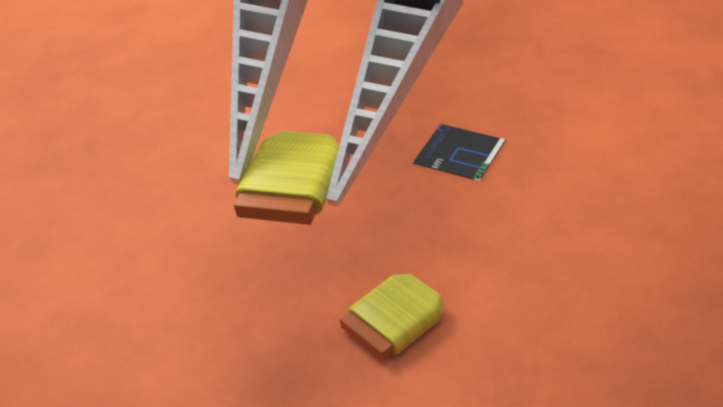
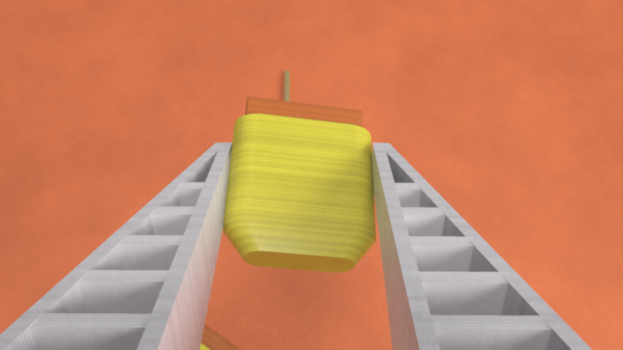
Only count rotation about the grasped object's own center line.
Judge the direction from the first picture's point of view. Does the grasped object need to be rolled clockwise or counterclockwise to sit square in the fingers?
clockwise

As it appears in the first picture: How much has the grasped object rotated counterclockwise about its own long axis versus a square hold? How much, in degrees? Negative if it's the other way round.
10

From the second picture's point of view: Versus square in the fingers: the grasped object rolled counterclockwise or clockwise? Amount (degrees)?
clockwise, 10°
